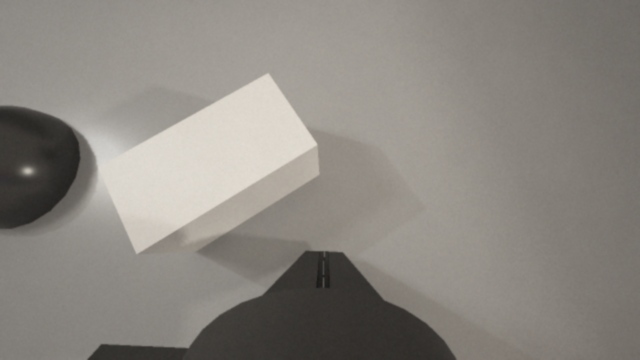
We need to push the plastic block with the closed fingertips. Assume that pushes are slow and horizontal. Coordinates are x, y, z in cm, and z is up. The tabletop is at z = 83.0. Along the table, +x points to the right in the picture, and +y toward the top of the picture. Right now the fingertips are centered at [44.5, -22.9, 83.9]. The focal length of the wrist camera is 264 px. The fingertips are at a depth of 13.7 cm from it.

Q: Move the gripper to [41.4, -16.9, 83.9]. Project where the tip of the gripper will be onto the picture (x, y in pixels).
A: [270, 147]

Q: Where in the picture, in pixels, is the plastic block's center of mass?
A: [227, 171]

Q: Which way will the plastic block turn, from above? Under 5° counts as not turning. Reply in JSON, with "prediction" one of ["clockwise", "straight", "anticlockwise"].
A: {"prediction": "anticlockwise"}
